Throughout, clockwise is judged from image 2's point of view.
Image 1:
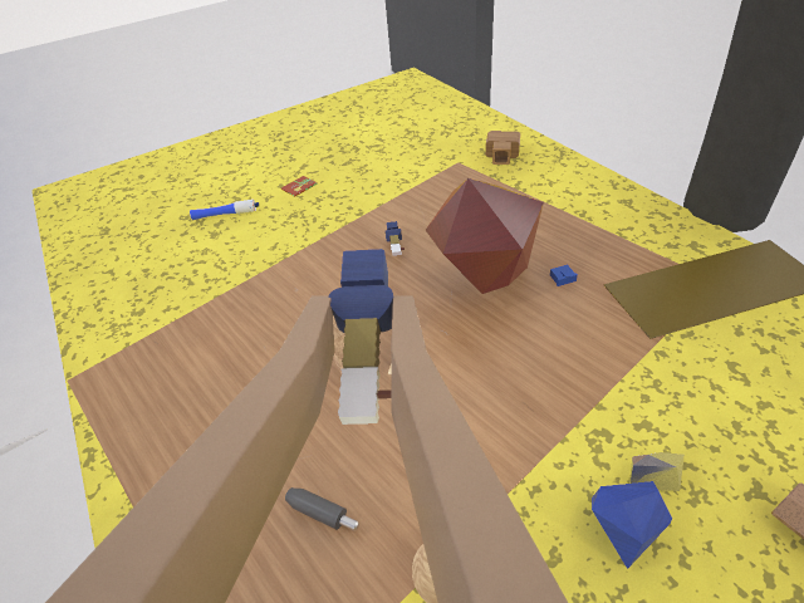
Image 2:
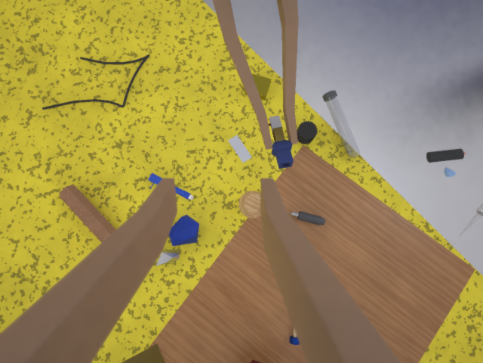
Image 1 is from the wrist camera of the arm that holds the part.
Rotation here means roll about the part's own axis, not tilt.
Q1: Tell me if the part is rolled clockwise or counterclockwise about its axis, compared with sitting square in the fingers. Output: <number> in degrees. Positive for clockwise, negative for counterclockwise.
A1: 4.6
